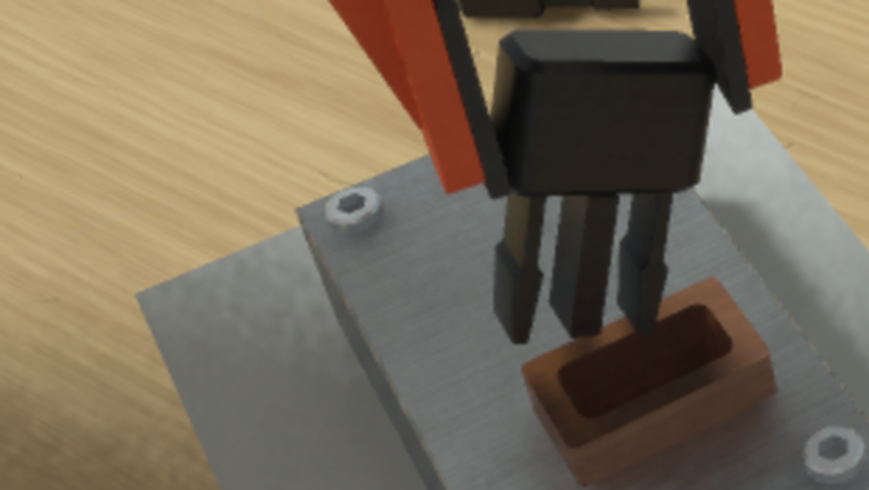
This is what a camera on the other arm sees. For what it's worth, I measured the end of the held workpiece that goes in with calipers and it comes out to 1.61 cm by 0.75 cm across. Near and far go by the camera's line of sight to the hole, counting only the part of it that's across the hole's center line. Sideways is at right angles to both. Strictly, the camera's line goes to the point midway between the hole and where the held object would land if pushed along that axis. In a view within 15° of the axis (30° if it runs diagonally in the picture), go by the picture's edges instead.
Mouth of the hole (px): (645, 359)
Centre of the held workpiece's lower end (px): (573, 322)
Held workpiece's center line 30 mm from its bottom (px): (610, 50)
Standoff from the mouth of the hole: 3.6 mm
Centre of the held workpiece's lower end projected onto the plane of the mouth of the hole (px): (580, 346)
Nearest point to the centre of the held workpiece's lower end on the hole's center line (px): (639, 336)
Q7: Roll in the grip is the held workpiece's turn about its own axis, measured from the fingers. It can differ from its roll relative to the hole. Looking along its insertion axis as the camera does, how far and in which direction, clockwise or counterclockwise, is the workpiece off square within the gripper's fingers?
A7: It's 2.7° counterclockwise off square in the fingers.
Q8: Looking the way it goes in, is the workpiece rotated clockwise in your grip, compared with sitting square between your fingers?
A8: No
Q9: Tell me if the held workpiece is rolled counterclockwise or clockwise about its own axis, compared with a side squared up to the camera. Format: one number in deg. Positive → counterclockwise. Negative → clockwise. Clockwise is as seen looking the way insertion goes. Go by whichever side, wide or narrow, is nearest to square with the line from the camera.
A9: +19.9
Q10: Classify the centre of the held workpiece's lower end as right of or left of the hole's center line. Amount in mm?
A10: Left, 5.9 mm
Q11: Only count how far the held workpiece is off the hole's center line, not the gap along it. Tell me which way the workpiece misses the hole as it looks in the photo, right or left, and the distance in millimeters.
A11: Left, 5.9 millimeters
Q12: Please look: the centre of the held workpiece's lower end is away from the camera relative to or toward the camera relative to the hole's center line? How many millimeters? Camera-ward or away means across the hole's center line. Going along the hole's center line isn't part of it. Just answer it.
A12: Away, 4.4 mm
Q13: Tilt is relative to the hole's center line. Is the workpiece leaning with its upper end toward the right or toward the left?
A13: Its upper end is leaning toward the right.
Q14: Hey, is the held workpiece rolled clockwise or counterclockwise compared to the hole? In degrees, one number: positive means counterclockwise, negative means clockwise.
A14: -5.7
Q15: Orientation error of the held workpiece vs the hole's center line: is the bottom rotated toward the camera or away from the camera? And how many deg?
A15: Toward, 16.7°
